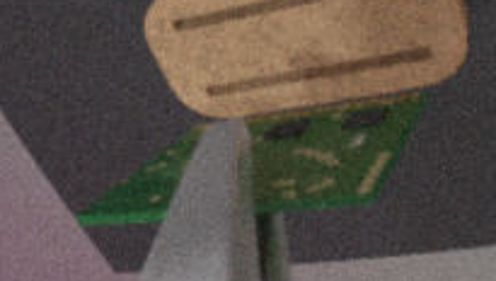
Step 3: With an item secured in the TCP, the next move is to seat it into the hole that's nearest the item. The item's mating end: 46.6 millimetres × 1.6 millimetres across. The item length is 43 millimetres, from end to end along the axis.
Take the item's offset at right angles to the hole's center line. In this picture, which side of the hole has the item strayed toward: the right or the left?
It has strayed toward the right.
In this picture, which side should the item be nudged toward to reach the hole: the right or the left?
It should be nudged toward the left.
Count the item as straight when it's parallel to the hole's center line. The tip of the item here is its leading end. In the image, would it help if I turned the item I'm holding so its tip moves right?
No
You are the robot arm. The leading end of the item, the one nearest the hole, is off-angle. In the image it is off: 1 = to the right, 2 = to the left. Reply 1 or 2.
1
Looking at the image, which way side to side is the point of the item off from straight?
Right
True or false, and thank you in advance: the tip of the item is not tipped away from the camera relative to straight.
False
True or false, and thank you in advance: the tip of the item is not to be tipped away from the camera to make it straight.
True
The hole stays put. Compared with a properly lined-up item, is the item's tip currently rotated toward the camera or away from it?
The tip is rotated 18° away from the camera.
